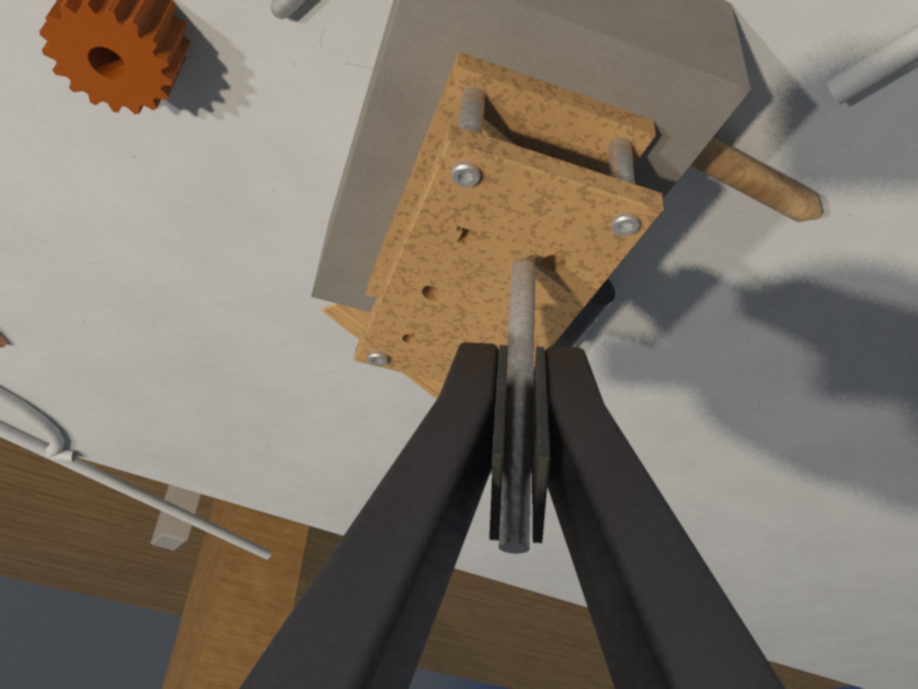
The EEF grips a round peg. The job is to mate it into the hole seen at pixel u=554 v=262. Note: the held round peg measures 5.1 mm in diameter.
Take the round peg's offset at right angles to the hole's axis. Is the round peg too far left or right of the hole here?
left
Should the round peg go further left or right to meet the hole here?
right
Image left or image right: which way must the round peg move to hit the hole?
Image right
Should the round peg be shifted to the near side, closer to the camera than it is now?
No
